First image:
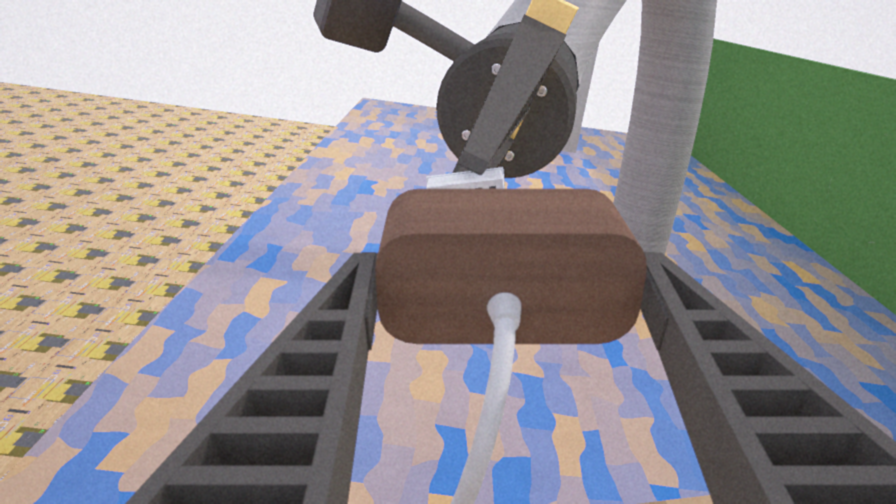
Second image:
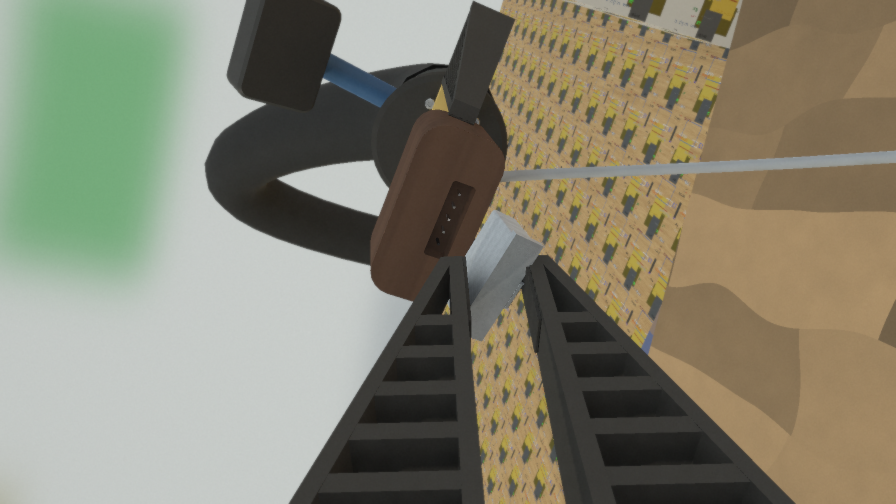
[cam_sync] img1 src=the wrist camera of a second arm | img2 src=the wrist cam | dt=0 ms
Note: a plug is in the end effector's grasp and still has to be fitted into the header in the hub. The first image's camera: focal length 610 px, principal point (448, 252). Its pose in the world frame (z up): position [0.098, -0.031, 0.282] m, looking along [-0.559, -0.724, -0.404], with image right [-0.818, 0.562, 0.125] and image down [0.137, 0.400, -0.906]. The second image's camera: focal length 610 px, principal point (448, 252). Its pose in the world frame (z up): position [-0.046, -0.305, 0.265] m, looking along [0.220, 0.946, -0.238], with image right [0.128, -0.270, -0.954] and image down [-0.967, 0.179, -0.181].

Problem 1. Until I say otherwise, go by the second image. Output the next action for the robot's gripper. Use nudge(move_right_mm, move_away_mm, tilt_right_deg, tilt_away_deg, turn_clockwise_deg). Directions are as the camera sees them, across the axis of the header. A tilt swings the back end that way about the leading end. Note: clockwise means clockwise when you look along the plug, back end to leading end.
nudge(-4.1, 5.0, -5, -6, -7)

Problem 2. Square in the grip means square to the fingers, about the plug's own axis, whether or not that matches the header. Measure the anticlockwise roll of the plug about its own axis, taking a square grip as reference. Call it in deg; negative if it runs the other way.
-31
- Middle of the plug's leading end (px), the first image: (465, 192)
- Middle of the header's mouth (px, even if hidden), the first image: (495, 253)
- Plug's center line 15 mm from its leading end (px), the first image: (465, 182)
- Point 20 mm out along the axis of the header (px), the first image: (490, 221)
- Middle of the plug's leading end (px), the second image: (478, 256)
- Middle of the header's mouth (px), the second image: (449, 221)
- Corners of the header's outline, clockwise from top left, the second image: (453, 179), (476, 188), (445, 261), (422, 253)
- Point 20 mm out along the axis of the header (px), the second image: (457, 246)
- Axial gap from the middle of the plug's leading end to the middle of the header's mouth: 41 mm
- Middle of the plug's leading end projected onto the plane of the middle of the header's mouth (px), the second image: (457, 202)
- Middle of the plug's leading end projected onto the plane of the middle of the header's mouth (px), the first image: (469, 252)
